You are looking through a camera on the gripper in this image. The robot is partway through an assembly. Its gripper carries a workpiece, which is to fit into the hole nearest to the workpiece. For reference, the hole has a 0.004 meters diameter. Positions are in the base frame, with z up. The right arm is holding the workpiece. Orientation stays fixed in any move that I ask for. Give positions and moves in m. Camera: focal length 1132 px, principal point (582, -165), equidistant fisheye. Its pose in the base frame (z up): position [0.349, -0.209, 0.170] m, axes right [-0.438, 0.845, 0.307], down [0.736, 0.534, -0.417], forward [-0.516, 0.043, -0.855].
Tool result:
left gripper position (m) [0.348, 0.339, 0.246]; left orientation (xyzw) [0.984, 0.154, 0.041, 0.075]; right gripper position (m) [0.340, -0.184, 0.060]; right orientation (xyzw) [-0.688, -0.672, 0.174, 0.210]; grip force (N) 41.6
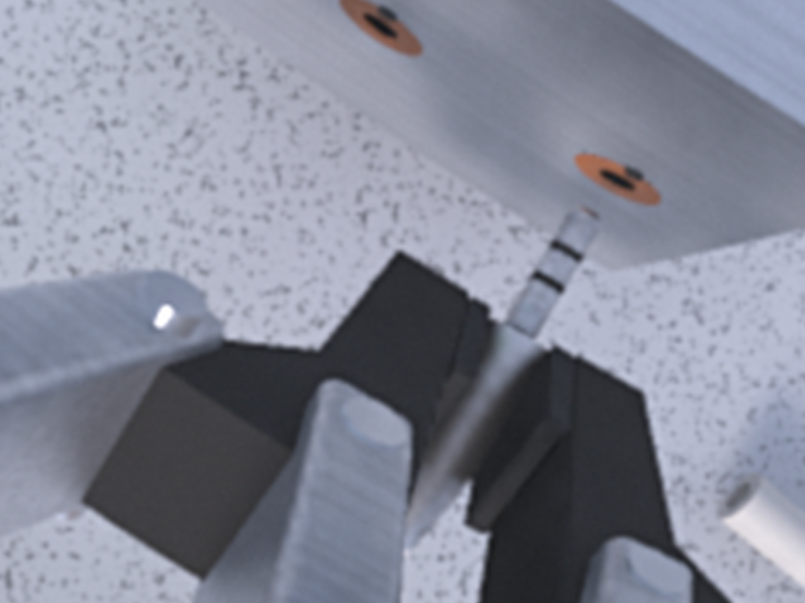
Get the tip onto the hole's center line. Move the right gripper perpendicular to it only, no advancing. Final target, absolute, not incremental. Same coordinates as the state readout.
[0.340, -0.184, 0.062]

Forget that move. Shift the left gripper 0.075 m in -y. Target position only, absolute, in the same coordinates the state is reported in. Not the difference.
[0.348, 0.264, 0.246]
